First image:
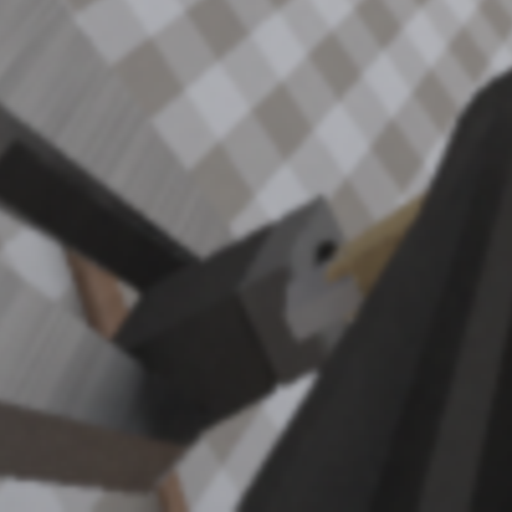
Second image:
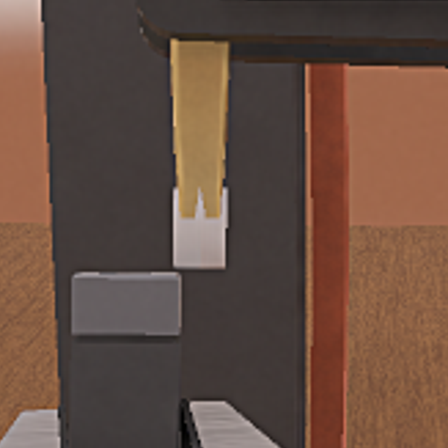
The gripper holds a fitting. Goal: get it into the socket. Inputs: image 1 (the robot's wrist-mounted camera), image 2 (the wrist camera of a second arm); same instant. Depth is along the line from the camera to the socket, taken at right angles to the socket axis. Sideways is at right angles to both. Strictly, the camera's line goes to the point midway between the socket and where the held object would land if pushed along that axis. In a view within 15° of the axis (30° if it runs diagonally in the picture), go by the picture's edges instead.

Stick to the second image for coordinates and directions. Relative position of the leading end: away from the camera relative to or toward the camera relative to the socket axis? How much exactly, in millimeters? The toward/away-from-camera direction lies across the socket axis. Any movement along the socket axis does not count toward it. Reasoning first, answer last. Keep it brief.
The second image: leading end at (199, 267), socket at (128, 273)
The first image: leading end at (300, 307), socket at (329, 273)
Let g be the gap along the axis, d the offset away from the second image's camera, and s the offset to the right in the second image
s ≈ 7.1 mm
In the second image it looks 0.6 mm out along the axis: 1.0 g + 0.02 d = 0.6
In the first image it looks 1.5 mm across the axis (down is positive): 0.88 d + 0.48 s = 1.5
Solving: g = 0.6 mm, d = -2.2 mm
Answer: 2.2 mm toward
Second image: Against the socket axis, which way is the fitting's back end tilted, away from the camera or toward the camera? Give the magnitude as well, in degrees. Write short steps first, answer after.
If it were straight, the fitting would be seen about 89° from end-on
It's seen about 89° from end-on
Its back end leans 89 - 89 = 0°
Answer: 0°
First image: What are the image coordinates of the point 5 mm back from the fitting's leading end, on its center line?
(343, 284)
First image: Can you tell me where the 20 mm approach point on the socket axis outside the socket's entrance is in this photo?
(491, 185)
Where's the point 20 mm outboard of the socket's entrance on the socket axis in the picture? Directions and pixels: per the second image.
(130, 77)
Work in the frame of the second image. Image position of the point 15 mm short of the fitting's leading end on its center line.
(199, 117)
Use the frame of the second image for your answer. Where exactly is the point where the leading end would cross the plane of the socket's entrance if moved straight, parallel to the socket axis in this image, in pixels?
(199, 273)
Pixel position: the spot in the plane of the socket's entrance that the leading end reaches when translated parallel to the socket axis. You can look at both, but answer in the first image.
(294, 310)
